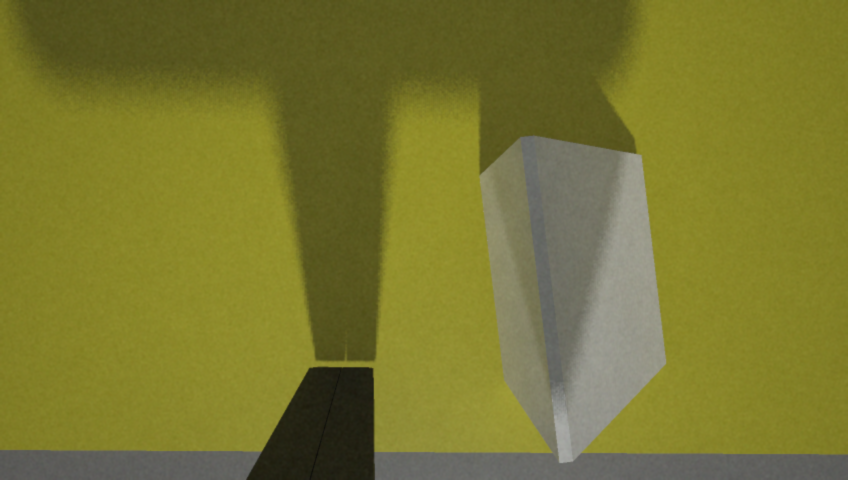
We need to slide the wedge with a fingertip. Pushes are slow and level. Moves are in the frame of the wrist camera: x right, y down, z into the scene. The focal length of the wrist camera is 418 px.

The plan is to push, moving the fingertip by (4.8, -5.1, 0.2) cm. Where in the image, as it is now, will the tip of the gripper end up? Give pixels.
(560, 148)

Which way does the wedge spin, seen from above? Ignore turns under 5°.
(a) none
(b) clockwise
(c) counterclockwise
b

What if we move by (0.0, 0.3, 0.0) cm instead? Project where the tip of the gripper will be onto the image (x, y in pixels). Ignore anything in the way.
(343, 393)

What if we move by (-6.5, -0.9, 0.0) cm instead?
(46, 336)

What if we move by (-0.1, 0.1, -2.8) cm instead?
(299, 447)
